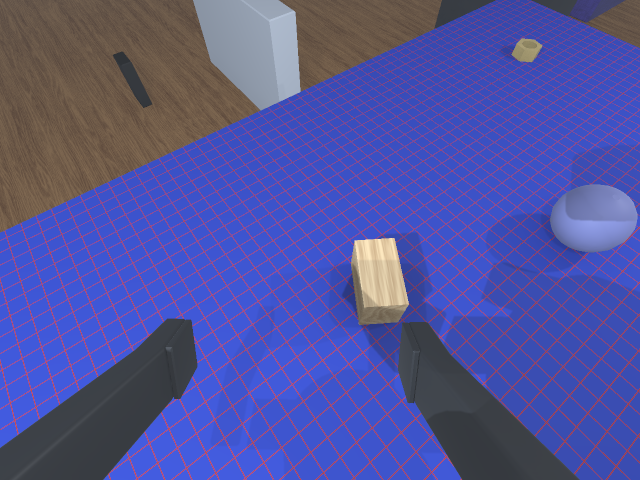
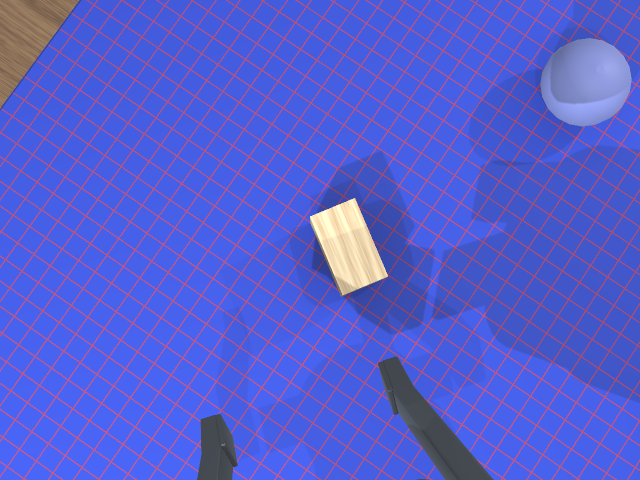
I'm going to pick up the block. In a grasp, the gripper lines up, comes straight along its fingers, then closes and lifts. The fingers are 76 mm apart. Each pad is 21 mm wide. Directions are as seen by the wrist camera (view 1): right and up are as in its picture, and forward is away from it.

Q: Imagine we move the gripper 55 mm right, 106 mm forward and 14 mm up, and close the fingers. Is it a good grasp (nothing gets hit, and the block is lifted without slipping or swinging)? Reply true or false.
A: true

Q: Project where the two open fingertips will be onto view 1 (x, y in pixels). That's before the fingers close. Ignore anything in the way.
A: [331, 276] and [442, 277]

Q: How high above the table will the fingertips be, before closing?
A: 26 mm

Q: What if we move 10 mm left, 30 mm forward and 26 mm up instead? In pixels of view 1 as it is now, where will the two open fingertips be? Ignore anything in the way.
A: [198, 266] and [363, 268]

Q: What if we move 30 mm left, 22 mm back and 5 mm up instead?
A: [70, 348] and [318, 351]
